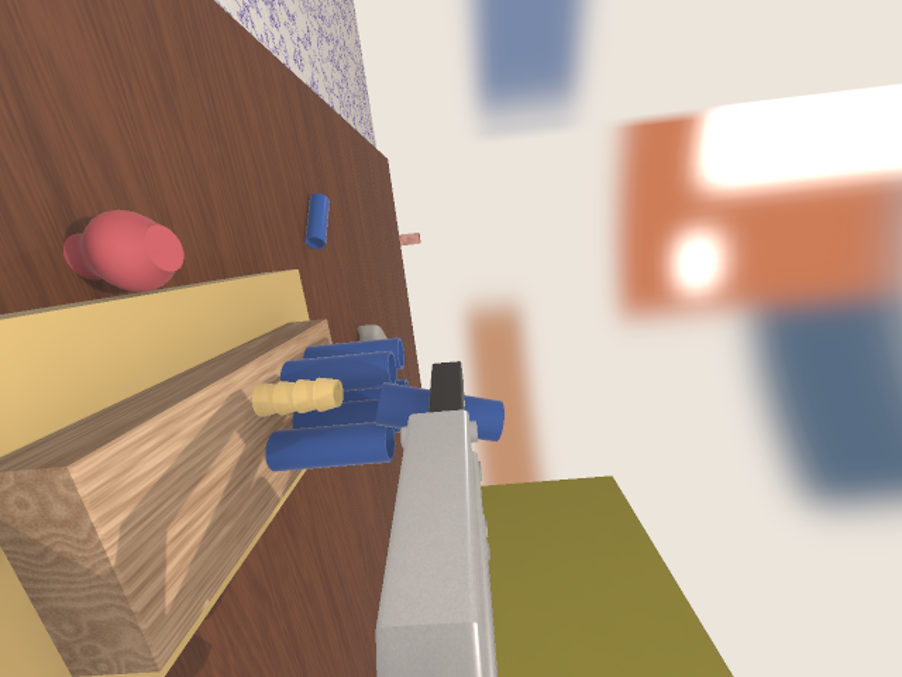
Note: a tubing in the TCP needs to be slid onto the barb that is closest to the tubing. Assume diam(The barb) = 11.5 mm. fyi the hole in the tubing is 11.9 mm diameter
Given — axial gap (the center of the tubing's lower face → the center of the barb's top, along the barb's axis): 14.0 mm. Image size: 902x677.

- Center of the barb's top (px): (338, 392)
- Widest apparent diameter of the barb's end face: 27 px
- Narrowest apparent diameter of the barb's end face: 10 px
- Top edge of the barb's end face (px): (337, 379)
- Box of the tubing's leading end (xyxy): [375, 382, 383, 424]
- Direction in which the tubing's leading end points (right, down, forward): [-0.97, -0.17, -0.14]
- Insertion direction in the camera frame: [-0.99, 0.10, 0.04]
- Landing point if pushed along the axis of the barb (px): (337, 407)
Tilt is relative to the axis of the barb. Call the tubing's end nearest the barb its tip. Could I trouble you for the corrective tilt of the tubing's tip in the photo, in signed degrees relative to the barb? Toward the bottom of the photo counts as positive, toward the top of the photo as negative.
+14°
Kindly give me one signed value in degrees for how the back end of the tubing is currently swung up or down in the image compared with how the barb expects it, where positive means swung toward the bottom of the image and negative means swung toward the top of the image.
+14°
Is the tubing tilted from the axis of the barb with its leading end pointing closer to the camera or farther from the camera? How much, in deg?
13 degrees closer
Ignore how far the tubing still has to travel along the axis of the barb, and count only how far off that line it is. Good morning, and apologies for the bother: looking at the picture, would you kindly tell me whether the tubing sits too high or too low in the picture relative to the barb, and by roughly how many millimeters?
Too low, by 5 mm
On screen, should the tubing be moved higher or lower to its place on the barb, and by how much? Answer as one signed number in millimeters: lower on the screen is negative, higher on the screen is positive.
+5 mm
